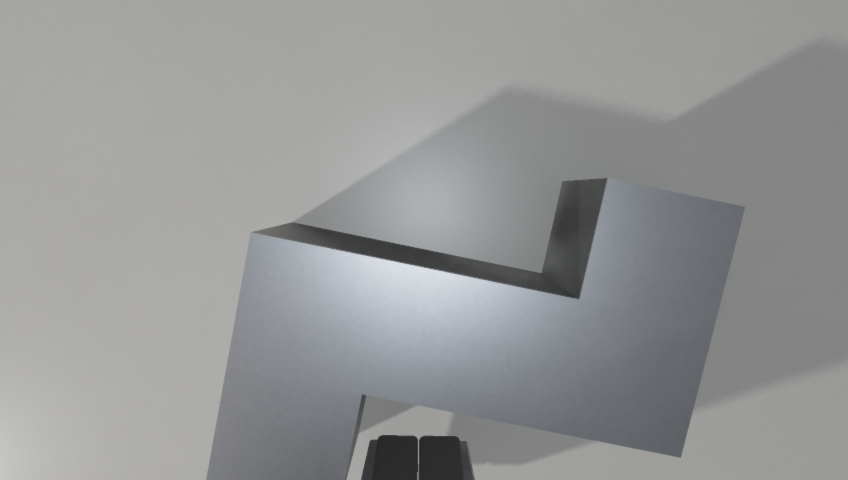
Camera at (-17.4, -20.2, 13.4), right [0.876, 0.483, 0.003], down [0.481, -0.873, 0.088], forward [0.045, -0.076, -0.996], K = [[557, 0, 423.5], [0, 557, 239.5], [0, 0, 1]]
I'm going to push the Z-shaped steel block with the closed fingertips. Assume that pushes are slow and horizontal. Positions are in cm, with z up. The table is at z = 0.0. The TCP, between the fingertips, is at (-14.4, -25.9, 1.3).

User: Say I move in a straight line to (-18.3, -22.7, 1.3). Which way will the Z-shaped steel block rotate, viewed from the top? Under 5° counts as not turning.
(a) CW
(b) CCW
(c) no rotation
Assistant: a

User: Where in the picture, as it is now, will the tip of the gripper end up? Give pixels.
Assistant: (332, 274)
